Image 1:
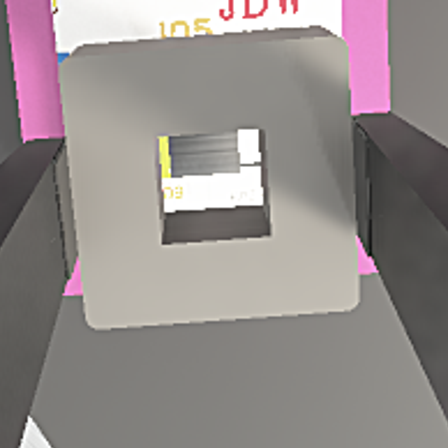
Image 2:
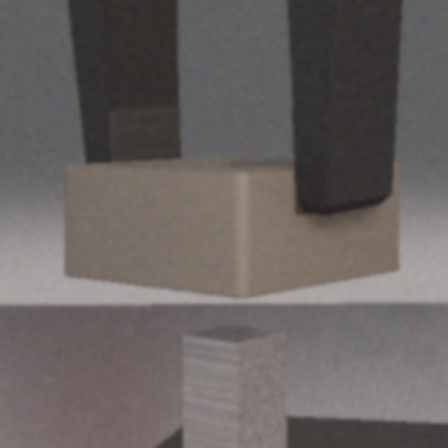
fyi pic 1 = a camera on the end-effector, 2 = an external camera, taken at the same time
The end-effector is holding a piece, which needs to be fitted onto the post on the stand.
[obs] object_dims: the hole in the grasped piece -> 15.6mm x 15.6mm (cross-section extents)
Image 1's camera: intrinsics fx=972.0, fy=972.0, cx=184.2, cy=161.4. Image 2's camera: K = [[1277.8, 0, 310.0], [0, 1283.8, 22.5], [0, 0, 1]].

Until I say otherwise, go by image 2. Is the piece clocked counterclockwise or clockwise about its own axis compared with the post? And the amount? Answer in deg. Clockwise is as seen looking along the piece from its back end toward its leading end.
0°
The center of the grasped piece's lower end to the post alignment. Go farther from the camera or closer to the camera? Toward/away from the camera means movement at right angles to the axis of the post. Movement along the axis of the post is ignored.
farther
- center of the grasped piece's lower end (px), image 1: (210, 160)
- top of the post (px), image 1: (203, 141)
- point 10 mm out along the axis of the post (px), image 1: (203, 154)
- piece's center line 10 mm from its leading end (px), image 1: (211, 175)
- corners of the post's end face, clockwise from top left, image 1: (165, 109), (236, 103), (241, 172), (171, 178)
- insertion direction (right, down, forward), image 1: [0.01, -0.23, 0.97]
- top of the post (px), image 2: (234, 333)
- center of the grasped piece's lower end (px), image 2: (234, 273)
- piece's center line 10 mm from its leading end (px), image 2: (234, 211)
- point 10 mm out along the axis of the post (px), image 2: (234, 271)
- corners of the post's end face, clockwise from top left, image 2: (183, 335), (232, 324), (285, 332), (236, 343)
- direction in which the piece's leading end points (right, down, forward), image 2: [0.00, 1.00, -0.06]
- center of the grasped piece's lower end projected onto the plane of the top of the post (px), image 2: (234, 335)
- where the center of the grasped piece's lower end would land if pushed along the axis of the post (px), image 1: (209, 146)
